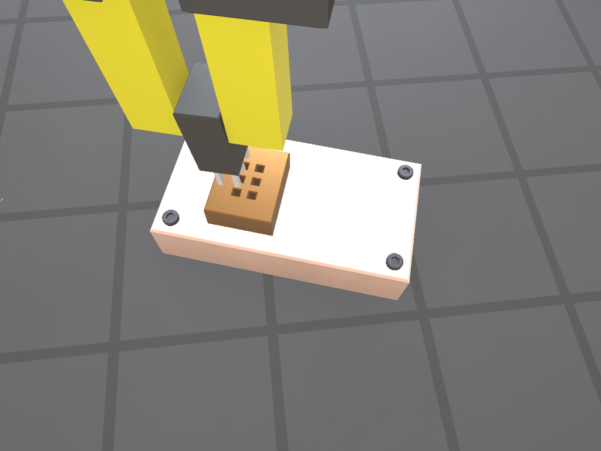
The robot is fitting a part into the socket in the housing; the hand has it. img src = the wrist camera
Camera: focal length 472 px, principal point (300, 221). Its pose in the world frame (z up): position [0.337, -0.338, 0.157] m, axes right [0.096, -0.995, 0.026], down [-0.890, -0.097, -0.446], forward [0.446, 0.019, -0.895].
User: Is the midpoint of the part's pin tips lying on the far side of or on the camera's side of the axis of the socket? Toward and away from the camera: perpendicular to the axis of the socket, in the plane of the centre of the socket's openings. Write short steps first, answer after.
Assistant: Leading end at (234, 169), socket at (248, 180)
Gap along the axis ≈ 9.8 mm
Pushed straight in, it lands at (237, 186)
Its miss has a component of 4.4 px towards the camera
Scale that way ≈ 2.71 px/mm
Offset = 4.4 / 2.71 = 1.6 mm
=> Camera's side
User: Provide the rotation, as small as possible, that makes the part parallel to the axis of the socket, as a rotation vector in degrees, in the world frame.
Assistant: [6, 0, 0]
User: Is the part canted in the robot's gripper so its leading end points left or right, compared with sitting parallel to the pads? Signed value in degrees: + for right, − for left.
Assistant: 3
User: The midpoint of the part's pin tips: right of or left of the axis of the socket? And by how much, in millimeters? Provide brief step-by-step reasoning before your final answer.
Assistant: Leading end at (234, 169), socket at (248, 180)
Gap along the axis ≈ 9.8 mm
Pushed straight in, it lands at (237, 186)
Its miss has a component of 11.5 px left
Scale that way ≈ 3.18 px/mm
Offset = 11.5 / 3.18 = 3.6 mm
=> Left, 3.6 mm
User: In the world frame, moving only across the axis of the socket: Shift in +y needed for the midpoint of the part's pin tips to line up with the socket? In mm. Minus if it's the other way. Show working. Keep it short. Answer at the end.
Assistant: Move right ≈ 3.6 mm, along [0.28, -0.96, 0.00]
Move away from the camera ≈ 1.6 mm, along [0.96, 0.28, 0.00]
y: 3.6 × -0.96 + 1.6 × 0.28 = -3.0 mm
=> -3.0
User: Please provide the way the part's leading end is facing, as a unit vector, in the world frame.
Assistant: [0.00, -0.10, -0.99]
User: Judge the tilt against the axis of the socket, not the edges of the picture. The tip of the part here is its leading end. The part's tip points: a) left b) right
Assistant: b
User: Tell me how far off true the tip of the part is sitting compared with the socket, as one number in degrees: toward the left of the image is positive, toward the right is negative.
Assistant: -6°
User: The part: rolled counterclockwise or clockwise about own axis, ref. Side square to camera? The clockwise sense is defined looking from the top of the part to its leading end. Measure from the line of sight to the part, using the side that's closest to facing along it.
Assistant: Clockwise
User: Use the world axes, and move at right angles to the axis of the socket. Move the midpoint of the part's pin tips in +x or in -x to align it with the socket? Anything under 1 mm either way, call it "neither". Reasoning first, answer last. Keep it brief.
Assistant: Move right ≈ 3.6 mm, along [0.28, -0.96, 0.00]
Move away from the camera ≈ 1.6 mm, along [0.96, 0.28, 0.00]
x: 3.6 × 0.28 + 1.6 × 0.96 = 2.5 mm
=> +x
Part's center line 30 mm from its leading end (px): (209, 100)
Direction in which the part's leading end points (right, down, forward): [0.07, 0.46, 0.89]
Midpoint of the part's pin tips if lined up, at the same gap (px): (245, 163)
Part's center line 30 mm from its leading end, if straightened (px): (222, 101)
